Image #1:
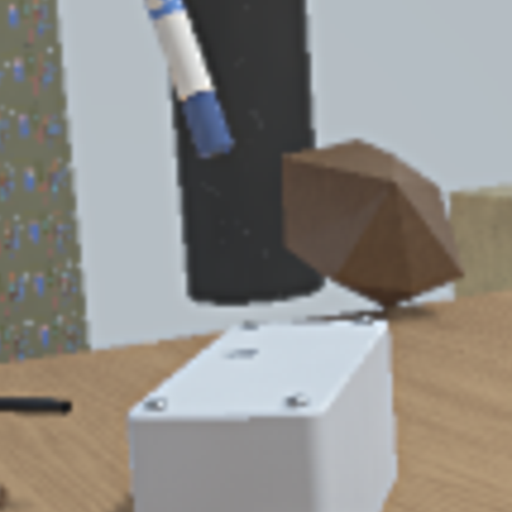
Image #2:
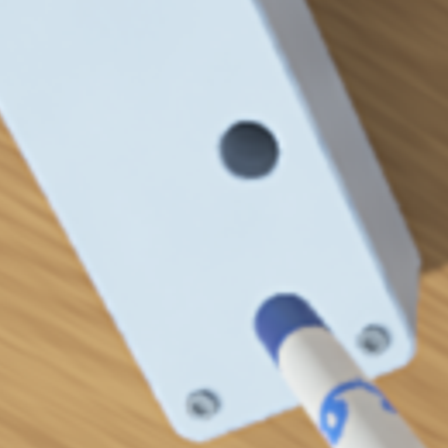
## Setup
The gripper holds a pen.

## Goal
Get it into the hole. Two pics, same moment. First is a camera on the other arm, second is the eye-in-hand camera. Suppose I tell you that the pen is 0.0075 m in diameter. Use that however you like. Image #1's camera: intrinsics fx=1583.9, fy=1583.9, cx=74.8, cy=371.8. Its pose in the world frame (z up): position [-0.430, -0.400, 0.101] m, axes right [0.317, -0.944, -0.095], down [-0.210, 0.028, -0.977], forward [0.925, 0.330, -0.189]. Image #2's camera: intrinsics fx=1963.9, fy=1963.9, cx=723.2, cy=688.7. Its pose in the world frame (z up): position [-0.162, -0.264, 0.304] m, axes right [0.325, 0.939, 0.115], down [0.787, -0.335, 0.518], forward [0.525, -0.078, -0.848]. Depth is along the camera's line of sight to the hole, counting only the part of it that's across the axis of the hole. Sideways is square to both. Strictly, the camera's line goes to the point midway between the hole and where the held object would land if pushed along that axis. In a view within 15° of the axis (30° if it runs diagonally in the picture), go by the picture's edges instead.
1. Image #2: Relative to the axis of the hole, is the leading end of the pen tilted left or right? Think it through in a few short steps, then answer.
Leading end at (283, 320)
30 mm back along its center line: (350, 410)
If it were straight, that would be at (261, 422)
The difference has a component of 82.5 px right
At about 9.73 px/mm, that's 82.5 / 9.73 = 8.5 mm
Its tail end leans asin(8.5 / 30) = 16° that way, so its leading end points left
Answer: left

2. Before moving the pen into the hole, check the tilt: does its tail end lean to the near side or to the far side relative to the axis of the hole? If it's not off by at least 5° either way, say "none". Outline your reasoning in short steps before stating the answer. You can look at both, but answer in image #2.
Leading end at (283, 320)
30 mm back along its center line: (350, 410)
If it were straight, that would be at (261, 422)
The difference has a component of 30.6 px to the near side
At about 8.69 px/mm, that's 30.6 / 8.69 = 3.5 mm
Its tail end leans asin(3.5 / 30) = 7° that way, so its leading end points to the far side
Answer: near side

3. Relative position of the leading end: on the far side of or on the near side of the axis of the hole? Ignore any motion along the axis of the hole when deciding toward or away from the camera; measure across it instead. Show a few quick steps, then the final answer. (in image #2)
Image #2: leading end at (283, 320), hole at (249, 150)
Image #1: leading end at (217, 153), hole at (238, 353)
Let g be the gap along the axis, d the offset away from image #2's camera, and s the offset to the right in image #2
s ≈ 9.1 mm
In image #2 it looks 17.1 mm out along the axis: 0.29 g + 0.95 d - 0.05 s = 17.1
In image #1 it looks 43.8 mm out along the axis: 0.98 g + 0.11 d + 0.15 s = 43.8
Solving: g = 42.7 mm, d = 5.4 mm
Answer: far side
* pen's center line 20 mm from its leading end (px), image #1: (186, 66)
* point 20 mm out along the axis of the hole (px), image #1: (231, 261)
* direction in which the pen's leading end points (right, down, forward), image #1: [0.34, 0.94, 0.00]
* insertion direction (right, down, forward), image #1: [0.09, 0.98, 0.19]
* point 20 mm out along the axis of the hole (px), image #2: (235, 196)
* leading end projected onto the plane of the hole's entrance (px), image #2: (306, 208)
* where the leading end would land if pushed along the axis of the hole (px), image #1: (232, 345)

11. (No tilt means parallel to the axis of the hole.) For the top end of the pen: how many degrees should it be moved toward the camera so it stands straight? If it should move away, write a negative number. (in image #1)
+9°

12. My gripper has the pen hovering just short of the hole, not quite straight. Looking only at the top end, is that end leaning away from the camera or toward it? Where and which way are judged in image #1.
Away from the camera.

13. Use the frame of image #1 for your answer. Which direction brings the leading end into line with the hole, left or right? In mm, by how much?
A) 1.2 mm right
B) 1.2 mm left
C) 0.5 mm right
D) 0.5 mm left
A

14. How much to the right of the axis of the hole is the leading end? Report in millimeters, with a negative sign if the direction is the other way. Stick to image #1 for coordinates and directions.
-1.2
